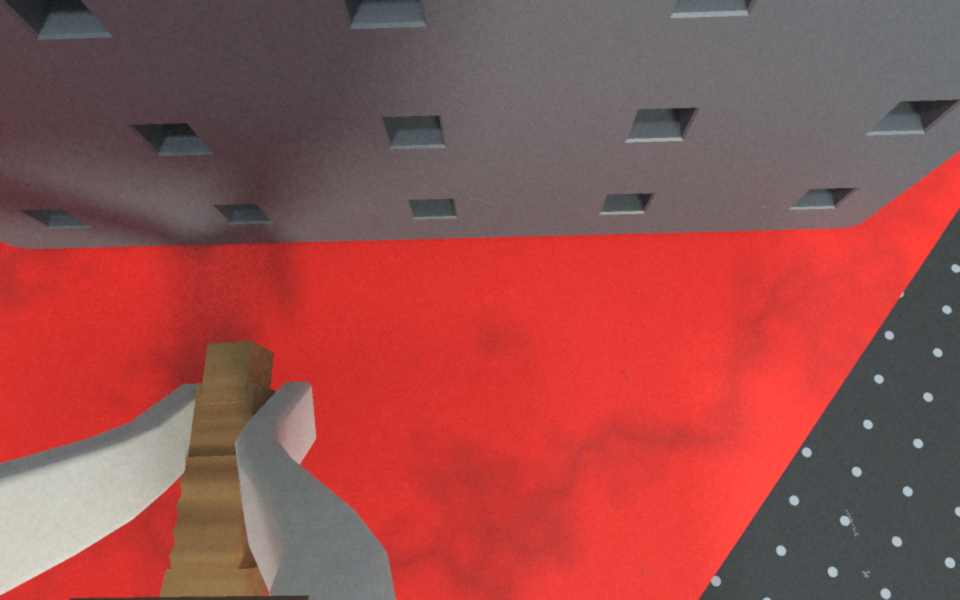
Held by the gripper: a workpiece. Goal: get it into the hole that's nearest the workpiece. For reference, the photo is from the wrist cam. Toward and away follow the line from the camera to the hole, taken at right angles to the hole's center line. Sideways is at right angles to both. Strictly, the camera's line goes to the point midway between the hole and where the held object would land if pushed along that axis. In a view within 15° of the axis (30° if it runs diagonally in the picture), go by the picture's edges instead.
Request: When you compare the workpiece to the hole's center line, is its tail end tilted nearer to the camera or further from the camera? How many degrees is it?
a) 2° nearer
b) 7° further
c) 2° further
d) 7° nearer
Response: a
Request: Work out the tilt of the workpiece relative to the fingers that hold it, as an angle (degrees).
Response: 59
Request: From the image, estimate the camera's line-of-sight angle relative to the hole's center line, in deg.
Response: 67
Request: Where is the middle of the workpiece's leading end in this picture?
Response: [241, 347]
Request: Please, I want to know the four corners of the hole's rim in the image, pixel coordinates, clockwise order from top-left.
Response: [211, 206], [255, 204], [270, 222], [229, 223]
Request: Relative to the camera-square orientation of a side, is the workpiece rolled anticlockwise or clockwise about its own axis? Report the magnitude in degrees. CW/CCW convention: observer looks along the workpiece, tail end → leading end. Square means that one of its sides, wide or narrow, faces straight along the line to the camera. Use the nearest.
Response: 32° anticlockwise
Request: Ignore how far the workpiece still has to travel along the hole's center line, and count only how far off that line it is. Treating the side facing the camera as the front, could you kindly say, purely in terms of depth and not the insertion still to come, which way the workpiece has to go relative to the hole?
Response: Toward the back
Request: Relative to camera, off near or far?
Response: Near
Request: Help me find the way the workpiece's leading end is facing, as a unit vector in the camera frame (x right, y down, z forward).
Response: [-0.01, -0.95, 0.33]
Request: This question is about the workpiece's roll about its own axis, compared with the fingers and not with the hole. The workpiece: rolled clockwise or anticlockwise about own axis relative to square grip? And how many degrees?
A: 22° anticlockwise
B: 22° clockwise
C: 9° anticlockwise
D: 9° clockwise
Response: C
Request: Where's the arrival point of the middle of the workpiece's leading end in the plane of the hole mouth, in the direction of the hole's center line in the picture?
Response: [255, 206]
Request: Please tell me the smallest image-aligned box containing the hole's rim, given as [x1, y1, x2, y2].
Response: [211, 204, 270, 223]
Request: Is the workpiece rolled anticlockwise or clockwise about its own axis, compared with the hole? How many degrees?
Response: 9° anticlockwise
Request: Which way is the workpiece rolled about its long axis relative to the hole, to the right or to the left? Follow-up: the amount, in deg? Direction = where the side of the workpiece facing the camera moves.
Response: 9° left
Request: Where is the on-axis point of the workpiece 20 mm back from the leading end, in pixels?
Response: [228, 467]
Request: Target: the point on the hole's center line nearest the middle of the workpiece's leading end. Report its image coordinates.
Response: [228, 352]
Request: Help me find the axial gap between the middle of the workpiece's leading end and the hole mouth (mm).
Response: 26.5
